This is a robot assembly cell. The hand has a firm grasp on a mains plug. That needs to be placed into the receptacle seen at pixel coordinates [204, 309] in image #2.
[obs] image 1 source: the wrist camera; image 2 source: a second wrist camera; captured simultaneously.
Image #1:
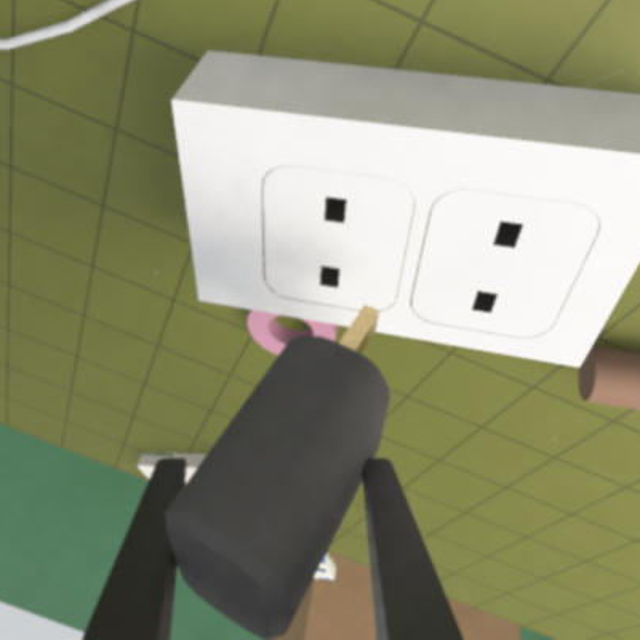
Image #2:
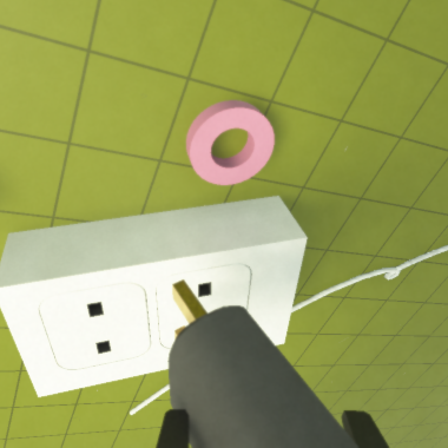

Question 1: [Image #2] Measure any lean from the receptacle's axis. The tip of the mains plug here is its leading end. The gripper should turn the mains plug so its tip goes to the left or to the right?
So the tip goes to the right.
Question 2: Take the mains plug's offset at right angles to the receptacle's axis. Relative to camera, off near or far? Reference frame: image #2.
Near
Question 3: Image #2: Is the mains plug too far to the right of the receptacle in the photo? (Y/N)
N
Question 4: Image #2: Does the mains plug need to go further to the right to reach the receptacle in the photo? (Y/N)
Y
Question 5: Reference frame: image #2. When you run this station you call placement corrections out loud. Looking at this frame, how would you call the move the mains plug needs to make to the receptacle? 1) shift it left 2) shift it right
2
